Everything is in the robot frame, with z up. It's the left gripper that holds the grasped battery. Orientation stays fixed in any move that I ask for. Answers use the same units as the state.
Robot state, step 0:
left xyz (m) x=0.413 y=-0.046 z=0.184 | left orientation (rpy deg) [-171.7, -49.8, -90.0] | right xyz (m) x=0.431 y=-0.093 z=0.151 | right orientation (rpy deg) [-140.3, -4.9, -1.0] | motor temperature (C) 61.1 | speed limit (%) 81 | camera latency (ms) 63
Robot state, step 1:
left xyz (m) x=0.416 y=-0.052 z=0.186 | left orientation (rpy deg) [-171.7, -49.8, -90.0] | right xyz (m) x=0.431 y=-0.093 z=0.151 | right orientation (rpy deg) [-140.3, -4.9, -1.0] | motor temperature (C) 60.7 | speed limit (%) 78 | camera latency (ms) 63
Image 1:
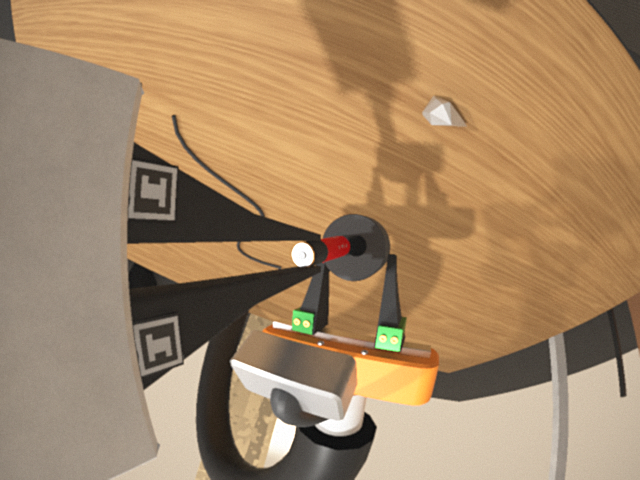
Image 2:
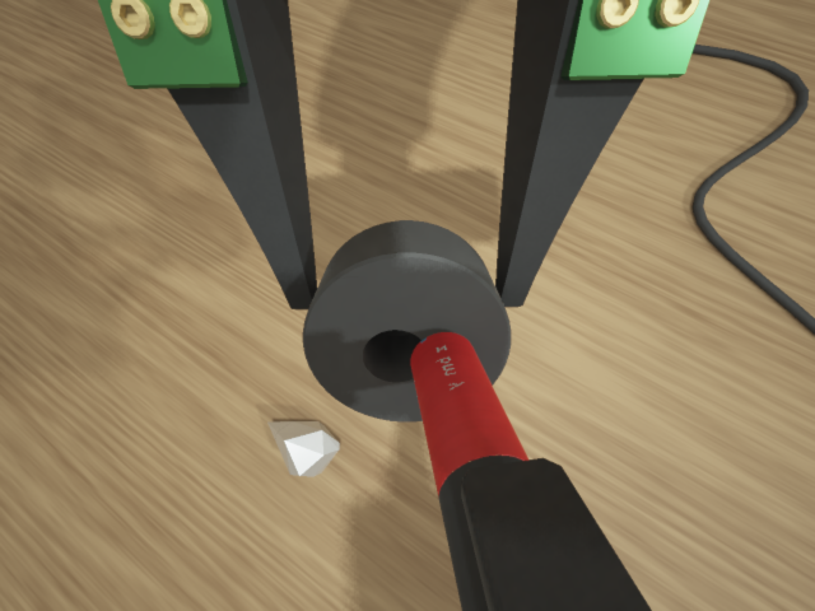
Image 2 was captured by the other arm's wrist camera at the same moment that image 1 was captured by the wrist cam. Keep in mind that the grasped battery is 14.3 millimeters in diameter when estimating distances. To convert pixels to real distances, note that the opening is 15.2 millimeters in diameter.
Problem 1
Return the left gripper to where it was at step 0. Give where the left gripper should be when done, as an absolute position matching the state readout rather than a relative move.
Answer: x=0.413 y=-0.046 z=0.184
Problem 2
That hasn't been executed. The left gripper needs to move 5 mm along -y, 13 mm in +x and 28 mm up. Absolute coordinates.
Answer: x=0.429 y=-0.057 z=0.214
